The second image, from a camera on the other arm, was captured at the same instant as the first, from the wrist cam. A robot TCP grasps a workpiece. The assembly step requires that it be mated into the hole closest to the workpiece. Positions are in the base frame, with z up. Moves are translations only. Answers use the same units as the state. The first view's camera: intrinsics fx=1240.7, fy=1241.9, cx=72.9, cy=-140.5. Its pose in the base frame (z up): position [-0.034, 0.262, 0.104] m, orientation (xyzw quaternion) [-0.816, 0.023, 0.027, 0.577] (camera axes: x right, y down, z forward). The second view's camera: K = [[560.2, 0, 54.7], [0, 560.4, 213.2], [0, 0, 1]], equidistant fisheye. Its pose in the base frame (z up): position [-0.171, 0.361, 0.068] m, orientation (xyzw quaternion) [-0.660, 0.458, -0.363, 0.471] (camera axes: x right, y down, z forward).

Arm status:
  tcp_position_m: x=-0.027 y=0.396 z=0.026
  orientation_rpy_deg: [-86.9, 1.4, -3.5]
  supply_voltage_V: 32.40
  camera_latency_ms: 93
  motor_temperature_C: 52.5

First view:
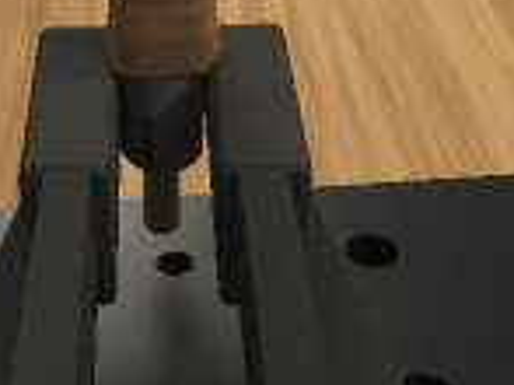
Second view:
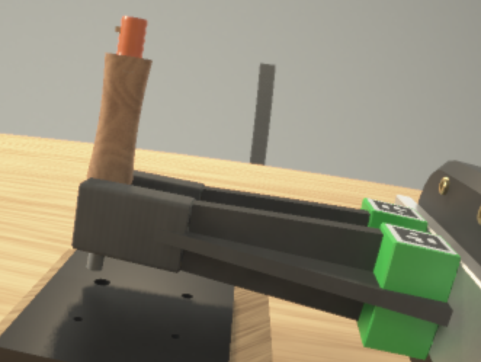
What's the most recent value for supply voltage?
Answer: 32.40 V
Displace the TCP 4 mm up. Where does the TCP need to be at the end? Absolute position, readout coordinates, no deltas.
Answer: x=-0.027 y=0.396 z=0.030
